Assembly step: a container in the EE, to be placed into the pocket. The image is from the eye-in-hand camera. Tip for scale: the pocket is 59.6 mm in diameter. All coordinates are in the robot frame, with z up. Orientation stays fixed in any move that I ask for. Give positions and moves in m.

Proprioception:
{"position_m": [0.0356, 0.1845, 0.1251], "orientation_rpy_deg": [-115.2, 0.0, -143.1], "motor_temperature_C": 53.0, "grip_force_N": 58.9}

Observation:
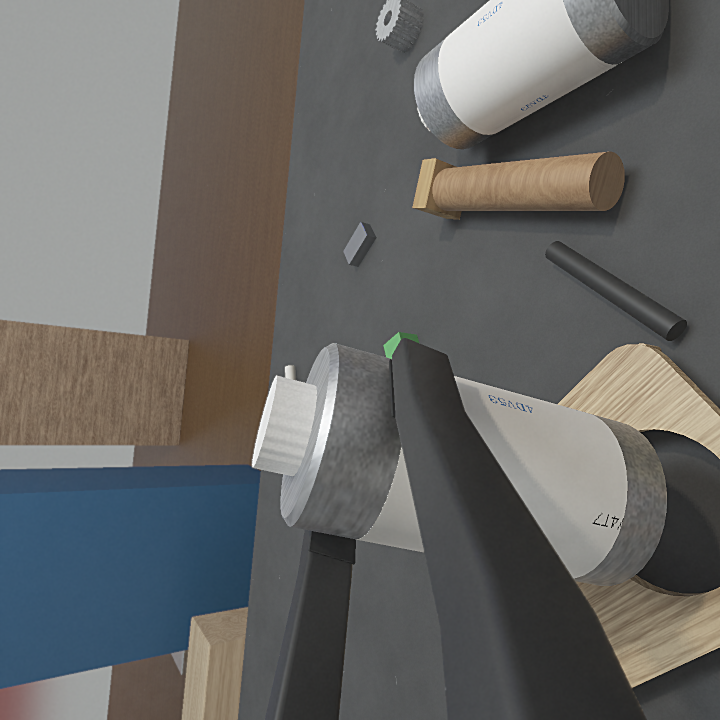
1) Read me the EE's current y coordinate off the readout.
0.1845

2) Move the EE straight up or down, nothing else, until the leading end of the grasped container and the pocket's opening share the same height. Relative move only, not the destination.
[0.0000, 0.0000, -0.0291]
